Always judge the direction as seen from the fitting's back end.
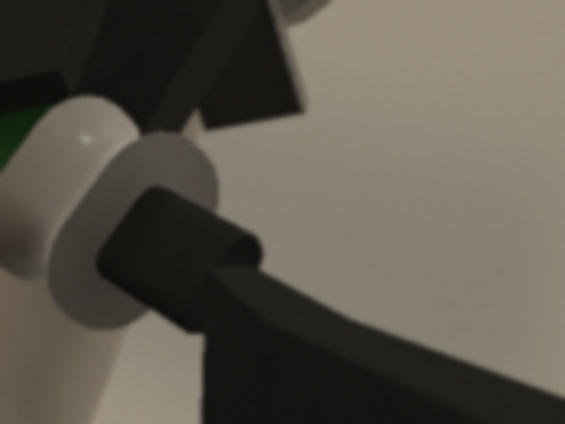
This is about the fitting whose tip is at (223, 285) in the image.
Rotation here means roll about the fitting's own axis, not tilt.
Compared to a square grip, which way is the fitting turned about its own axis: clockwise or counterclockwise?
clockwise
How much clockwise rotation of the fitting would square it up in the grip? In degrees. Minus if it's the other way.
-24
